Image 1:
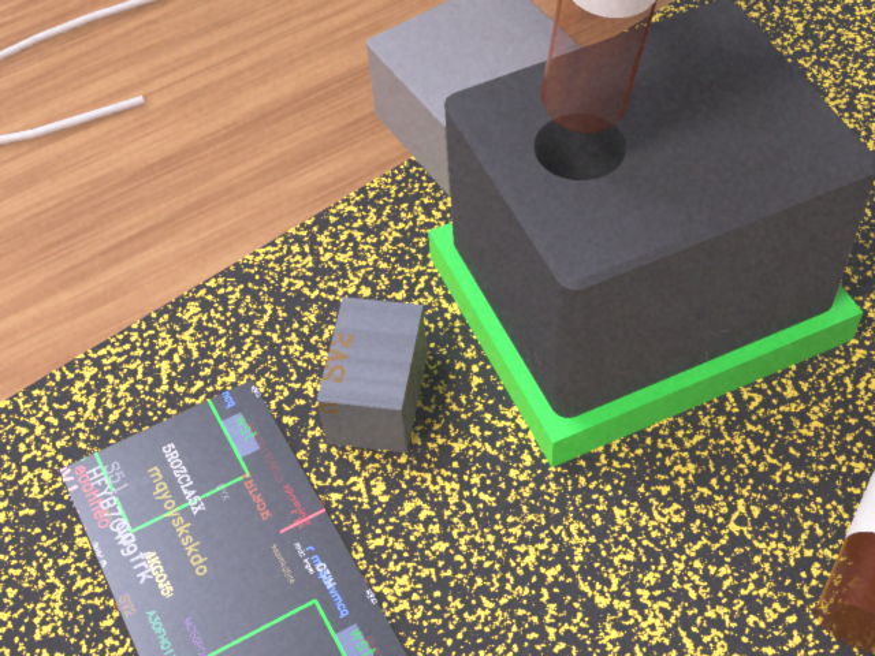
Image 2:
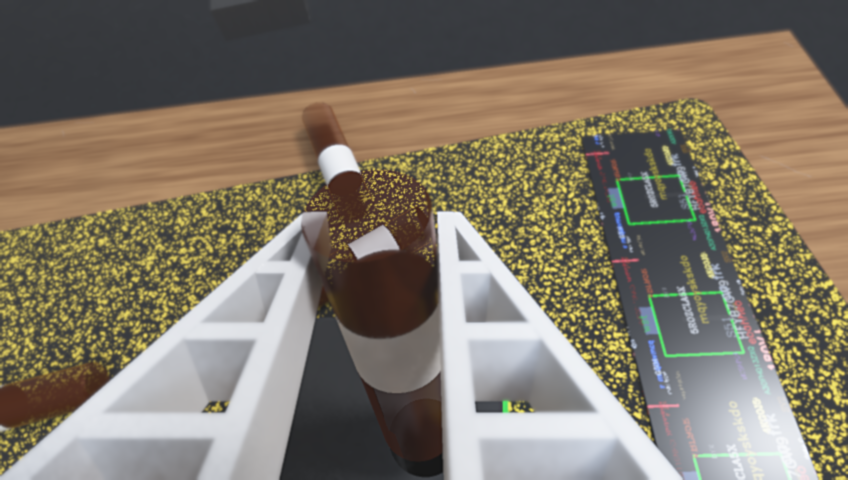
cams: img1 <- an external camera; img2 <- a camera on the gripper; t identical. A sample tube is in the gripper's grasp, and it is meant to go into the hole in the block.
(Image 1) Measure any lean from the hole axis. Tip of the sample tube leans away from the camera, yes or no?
Yes

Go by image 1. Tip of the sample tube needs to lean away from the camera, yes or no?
No

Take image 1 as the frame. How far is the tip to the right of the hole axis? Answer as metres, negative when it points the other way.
0.0002

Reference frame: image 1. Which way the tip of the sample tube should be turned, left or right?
It should be turned to the right.

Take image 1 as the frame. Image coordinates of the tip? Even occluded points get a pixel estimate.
(583, 99)

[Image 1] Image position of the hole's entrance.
(579, 146)

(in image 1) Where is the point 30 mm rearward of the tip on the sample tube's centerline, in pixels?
(605, 6)

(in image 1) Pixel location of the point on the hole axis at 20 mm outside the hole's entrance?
(583, 80)

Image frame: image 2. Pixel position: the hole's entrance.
(425, 436)

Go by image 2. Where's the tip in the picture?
(419, 424)

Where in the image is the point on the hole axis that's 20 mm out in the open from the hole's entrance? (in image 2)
(417, 420)

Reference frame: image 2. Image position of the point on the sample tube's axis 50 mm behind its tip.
(391, 313)

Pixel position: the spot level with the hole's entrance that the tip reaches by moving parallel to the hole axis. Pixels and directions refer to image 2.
(425, 435)

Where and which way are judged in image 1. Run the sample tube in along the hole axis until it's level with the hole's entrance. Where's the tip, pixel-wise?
(581, 147)
